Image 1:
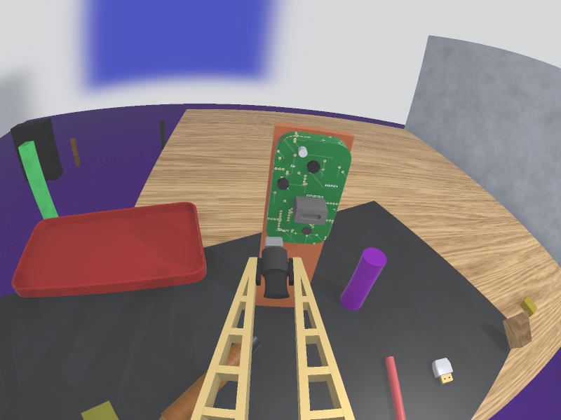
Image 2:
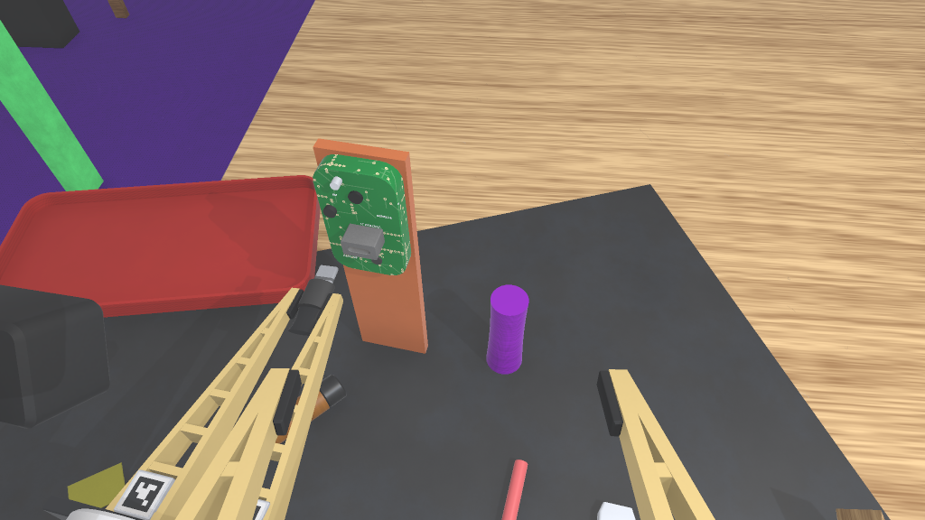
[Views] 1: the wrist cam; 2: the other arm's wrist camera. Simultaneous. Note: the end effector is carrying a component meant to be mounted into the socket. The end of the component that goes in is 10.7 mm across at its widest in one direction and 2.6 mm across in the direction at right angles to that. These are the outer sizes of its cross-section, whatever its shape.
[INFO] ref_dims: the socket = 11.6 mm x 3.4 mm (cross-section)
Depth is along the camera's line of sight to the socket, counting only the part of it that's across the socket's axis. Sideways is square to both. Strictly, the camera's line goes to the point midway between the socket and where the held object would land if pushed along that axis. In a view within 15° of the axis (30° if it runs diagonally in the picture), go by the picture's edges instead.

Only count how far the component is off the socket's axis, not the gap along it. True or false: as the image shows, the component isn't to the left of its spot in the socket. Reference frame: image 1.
False
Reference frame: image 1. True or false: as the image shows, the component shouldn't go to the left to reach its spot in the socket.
True
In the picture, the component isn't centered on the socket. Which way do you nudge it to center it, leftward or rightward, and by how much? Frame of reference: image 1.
Rightward, 23 mm
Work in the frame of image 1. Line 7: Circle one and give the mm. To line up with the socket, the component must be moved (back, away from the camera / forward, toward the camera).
Forward, toward the camera, 14 mm
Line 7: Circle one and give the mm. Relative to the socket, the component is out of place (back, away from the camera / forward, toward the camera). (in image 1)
Back, away from the camera, 14 mm
